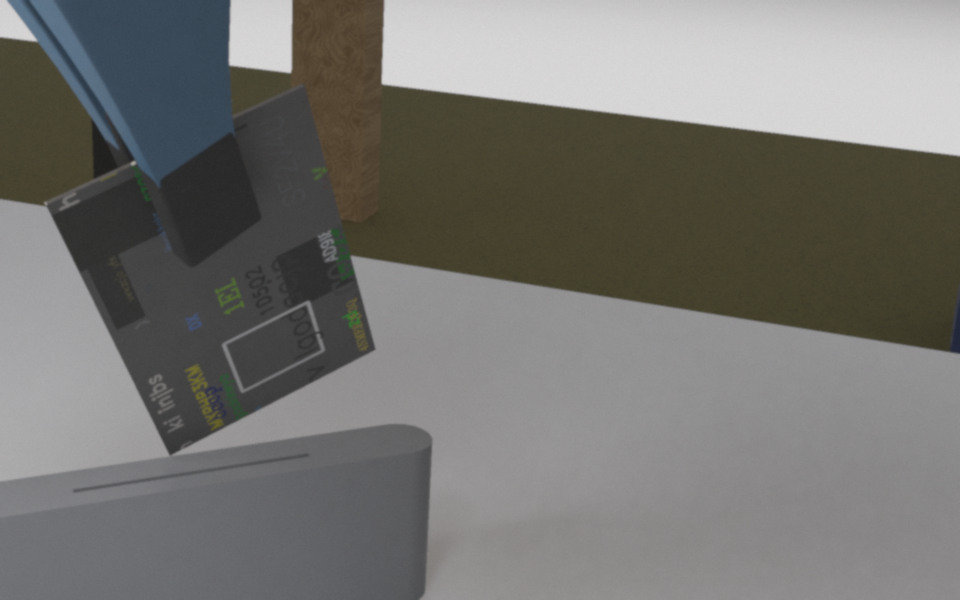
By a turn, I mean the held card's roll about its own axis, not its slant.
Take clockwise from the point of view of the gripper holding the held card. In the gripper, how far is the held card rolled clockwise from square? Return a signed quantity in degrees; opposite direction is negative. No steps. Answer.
13
